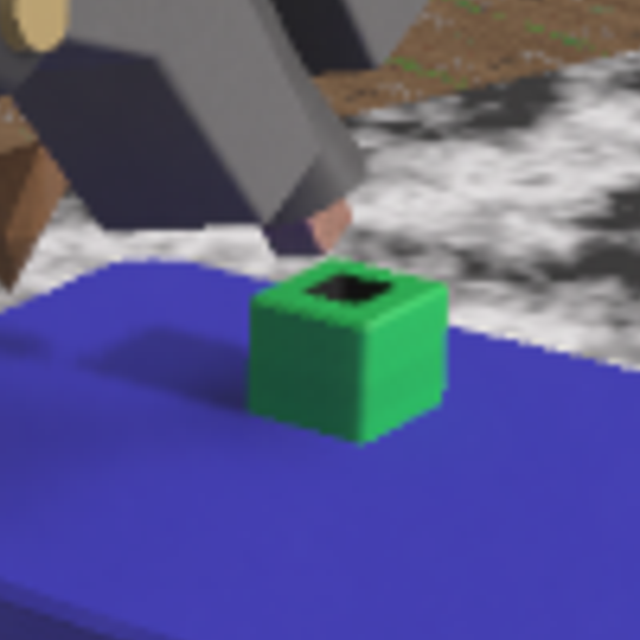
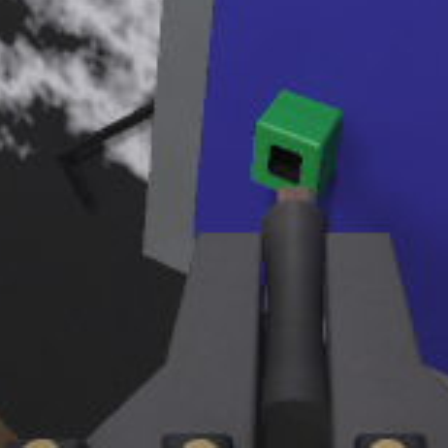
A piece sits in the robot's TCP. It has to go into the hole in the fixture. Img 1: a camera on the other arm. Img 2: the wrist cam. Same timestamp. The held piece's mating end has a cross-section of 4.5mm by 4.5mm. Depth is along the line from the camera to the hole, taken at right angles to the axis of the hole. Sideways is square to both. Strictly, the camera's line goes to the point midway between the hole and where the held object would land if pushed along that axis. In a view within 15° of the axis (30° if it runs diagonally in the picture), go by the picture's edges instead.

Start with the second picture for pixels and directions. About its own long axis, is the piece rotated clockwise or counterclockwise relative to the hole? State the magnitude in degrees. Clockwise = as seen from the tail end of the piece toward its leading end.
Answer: Can't tell exactly from this view: probably between 21° clockwise and 7° counterclockwise. A closer look or another angle would help.
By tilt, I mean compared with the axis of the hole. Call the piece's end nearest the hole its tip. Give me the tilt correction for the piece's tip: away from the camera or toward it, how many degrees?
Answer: Away from the camera, 3°
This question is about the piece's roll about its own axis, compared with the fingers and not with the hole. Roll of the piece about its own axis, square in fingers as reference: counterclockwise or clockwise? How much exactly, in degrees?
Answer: Can't tell exactly from this view: somewhere between 10° clockwise and 18° counterclockwise. I'd look again from closer, or from another side.
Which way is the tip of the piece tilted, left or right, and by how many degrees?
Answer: Left, 27 degrees
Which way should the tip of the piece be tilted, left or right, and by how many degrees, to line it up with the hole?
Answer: Right, 27 degrees
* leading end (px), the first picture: (314, 237)
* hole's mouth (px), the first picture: (349, 289)
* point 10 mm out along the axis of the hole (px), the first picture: (354, 150)
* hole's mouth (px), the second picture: (284, 164)
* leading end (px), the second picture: (294, 198)
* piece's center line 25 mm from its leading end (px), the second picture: (294, 403)
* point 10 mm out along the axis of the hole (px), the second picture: (254, 210)
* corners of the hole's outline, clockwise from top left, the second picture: (270, 142), (302, 155), (299, 186), (266, 173)
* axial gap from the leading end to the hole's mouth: 5 mm
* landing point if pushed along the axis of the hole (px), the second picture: (307, 176)
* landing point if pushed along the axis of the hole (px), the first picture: (312, 302)
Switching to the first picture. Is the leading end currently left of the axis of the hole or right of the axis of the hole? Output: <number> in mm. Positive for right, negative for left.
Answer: -2
